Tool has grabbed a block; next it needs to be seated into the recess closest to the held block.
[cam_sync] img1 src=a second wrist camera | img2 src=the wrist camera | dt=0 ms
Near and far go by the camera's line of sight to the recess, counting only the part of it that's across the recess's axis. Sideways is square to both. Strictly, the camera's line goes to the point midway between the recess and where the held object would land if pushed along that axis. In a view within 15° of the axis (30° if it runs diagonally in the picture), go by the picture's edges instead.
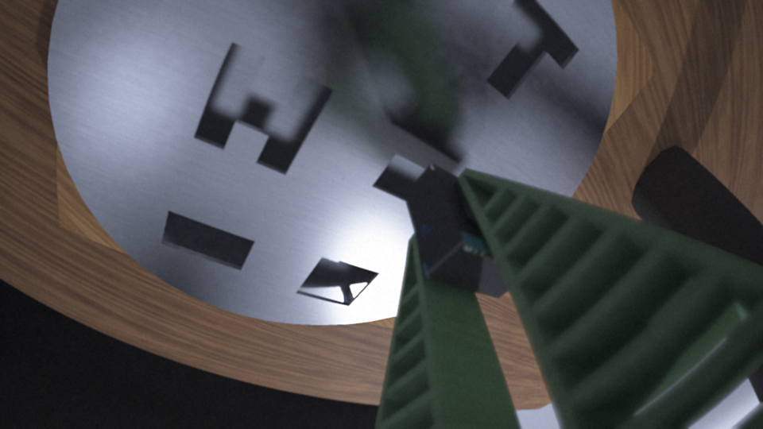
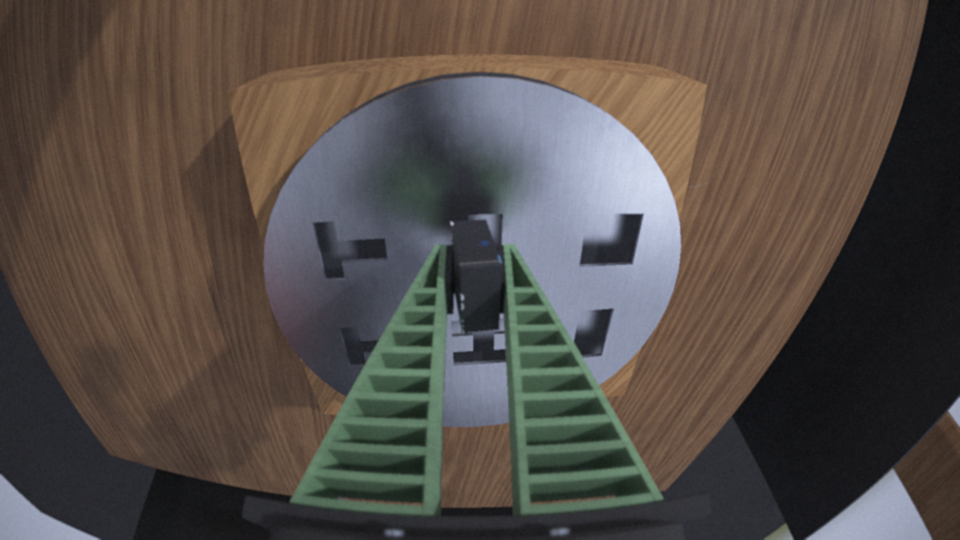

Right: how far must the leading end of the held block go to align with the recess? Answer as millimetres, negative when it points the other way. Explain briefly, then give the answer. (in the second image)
Leading end at [468, 251], recess at [485, 244]
Gap along the axis ≈ 10.3 mm
Pushed straight in, it lands at [466, 237]
Its miss has a component of 17.0 px left
Scale that way ≈ 2.58 px/mm
Offset = 17.0 / 2.58 = 6.6 mm
So: 6.6

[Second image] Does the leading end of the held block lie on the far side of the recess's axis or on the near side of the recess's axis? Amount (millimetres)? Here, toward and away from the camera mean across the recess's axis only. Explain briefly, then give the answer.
The second image: leading end at [468, 251], recess at [485, 244]
The first image: leading end at [450, 195], recess at [418, 187]
Let g be the gap along the axis, d the offset away from the second image's camera, and s the offset to the right in the second image
s ≈ -6.6 mm
In the second image it looks 1.3 mm out along the axis: 0.53 g + 0.85 d + 0.03 s = 1.3
In the first image it looks 5.8 mm out along the axis: 0.64 g - 0.57 d + 0.51 s = 5.8
Solving: g = 10.2 mm, d = -4.6 mm
So: near side, 4.6 mm

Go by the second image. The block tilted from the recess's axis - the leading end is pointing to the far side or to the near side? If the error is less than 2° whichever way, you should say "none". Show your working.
If it were straight, the block would be seen about 32° from end-on
It's seen about 32° from end-on
Its tail end leans 32 - 32 = 0°
So: none

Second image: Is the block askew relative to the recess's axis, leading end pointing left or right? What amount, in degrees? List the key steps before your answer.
Leading end at [468, 251]
20 mm back along its center line: [476, 283]
If it were straight, that would be at [472, 284]
The difference has a component of 4.0 px right
At about 3.06 px/mm, that's 4.0 / 3.06 = 1.3 mm
Its tail end leans asin(1.3 / 20) = 4° that way, so its leading end points left
So: left, 4°
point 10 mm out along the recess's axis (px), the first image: [426, 207]
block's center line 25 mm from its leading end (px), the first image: [479, 262]
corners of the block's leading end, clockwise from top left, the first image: [431, 161], [493, 196], [466, 222], [403, 193]
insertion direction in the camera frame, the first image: [-0.17, -0.65, 0.74]
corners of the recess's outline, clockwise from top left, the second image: [468, 215], [502, 213], [500, 272], [468, 273]
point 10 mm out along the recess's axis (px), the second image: [487, 258]
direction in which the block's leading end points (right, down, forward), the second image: [-0.15, -0.55, 0.82]
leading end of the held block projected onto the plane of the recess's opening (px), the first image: [440, 175]
